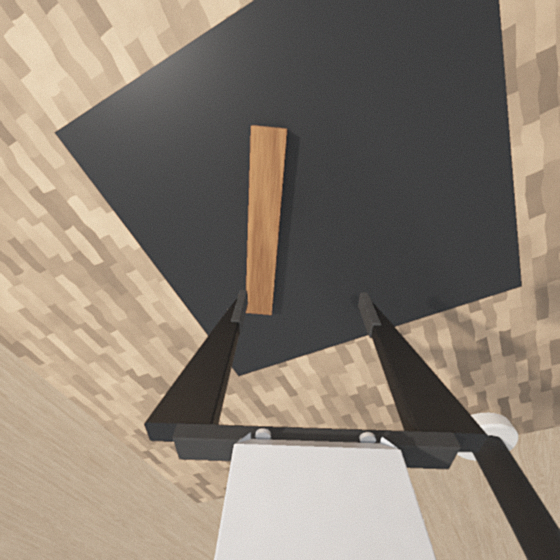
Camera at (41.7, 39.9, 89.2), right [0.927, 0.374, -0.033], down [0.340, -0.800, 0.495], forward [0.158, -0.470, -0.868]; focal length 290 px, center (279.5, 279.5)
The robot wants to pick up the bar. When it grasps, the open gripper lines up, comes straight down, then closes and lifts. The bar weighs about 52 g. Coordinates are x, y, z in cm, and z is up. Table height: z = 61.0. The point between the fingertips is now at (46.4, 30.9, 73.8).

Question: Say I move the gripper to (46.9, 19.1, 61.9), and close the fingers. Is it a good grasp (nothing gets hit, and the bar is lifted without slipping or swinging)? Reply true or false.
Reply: false
